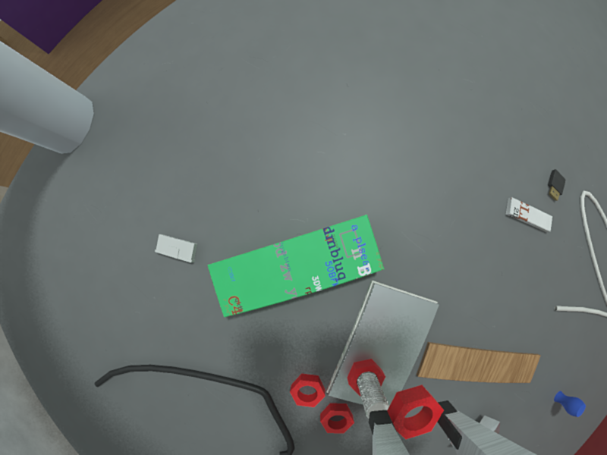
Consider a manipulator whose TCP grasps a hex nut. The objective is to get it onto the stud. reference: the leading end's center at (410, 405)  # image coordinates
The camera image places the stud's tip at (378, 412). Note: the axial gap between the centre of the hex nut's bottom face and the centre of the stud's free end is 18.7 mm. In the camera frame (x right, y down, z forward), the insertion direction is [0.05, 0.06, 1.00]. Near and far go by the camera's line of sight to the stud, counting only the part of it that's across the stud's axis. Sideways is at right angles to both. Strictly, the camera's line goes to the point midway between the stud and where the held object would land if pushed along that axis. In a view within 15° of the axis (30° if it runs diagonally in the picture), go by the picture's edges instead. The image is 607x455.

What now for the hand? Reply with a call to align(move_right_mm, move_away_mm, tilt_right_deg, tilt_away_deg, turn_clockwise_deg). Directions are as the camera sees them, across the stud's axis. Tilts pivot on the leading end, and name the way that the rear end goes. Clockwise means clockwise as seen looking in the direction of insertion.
align(-18.8, 7.8, -1, -2, 0)
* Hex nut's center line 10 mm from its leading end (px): (416, 415)
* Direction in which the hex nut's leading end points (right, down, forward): [0.02, 0.04, 1.00]
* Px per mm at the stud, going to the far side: 1.2
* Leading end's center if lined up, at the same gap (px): (384, 428)
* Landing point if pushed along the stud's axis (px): (401, 391)
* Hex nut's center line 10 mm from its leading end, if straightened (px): (415, 414)
